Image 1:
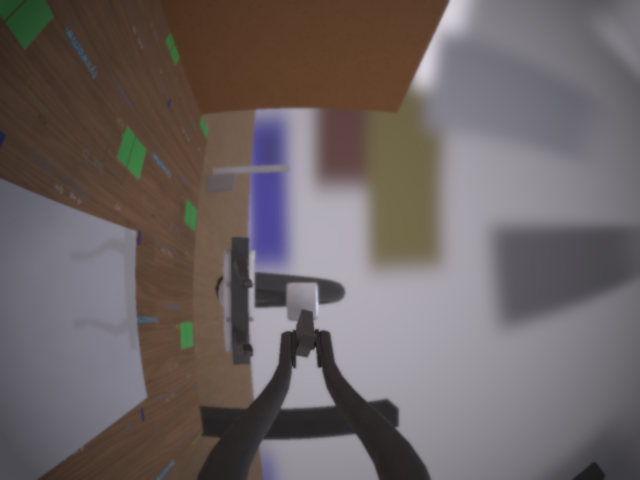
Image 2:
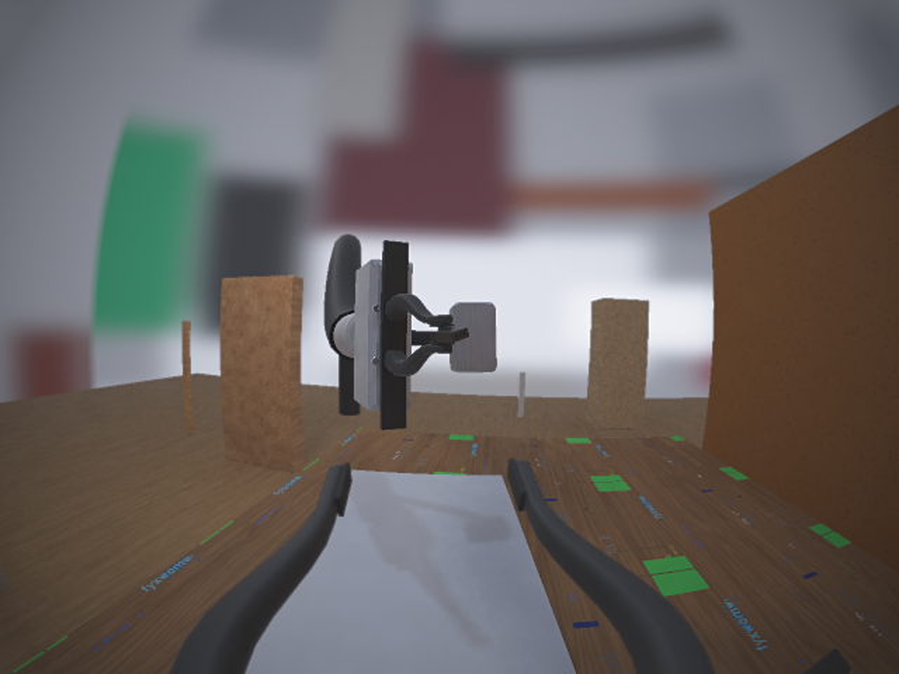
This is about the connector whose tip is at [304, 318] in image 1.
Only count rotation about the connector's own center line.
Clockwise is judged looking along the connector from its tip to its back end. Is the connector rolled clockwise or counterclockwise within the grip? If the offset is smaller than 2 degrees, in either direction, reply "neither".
counterclockwise

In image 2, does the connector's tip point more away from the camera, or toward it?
toward
